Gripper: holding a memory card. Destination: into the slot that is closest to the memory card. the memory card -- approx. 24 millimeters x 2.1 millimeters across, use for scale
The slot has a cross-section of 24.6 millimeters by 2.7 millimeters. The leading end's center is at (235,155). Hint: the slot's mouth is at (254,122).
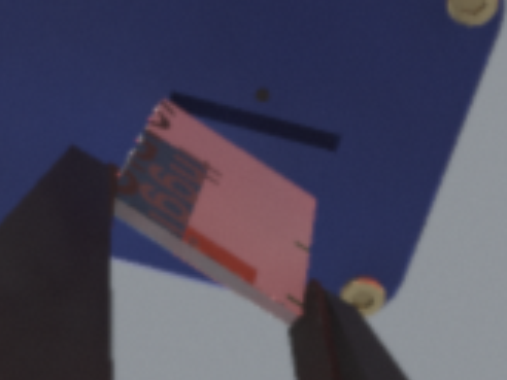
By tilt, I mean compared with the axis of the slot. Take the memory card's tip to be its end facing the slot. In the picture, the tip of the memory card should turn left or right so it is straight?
left
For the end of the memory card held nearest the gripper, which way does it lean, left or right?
left
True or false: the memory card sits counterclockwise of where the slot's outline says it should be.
False.
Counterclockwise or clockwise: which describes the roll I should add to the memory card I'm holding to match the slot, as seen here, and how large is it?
Counterclockwise, 18.2°.
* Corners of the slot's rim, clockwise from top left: (171,90), (342,135), (336,152), (166,108)
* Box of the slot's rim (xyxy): [166, 90, 342, 152]
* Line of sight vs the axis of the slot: 20.2 deg
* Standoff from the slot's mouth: 11.4 mm
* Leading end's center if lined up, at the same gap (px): (253,152)
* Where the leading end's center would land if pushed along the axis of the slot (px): (237,124)
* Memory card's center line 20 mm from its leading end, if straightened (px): (231,219)
